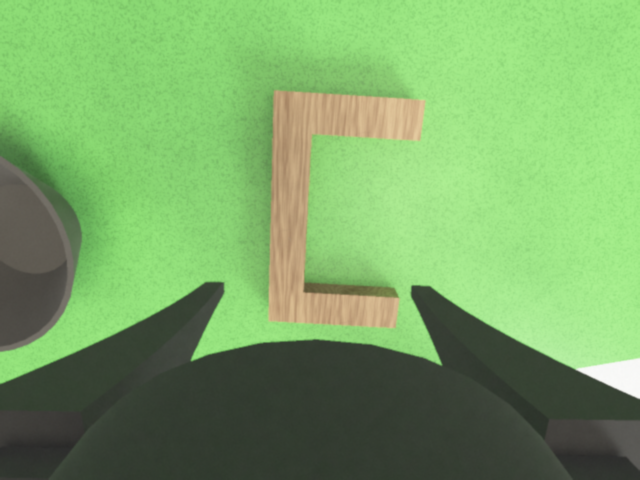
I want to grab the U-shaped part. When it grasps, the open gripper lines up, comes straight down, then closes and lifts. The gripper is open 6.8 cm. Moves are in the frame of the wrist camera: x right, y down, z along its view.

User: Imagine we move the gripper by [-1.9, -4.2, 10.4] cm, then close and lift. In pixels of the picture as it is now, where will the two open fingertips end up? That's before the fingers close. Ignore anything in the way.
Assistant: [238, 201] and [342, 203]

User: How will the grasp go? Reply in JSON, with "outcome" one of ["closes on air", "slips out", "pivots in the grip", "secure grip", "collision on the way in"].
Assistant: {"outcome": "secure grip"}
